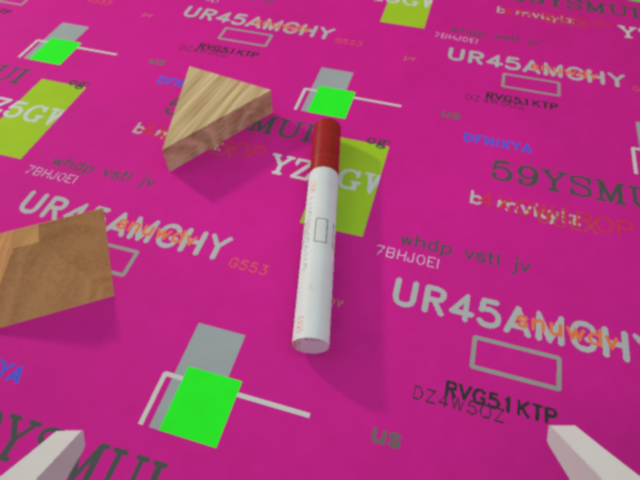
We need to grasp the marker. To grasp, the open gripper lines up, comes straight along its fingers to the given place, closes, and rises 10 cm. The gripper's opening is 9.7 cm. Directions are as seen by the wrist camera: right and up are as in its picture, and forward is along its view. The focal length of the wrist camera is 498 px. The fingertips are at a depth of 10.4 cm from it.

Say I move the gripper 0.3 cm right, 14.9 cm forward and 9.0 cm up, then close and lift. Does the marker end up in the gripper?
No.
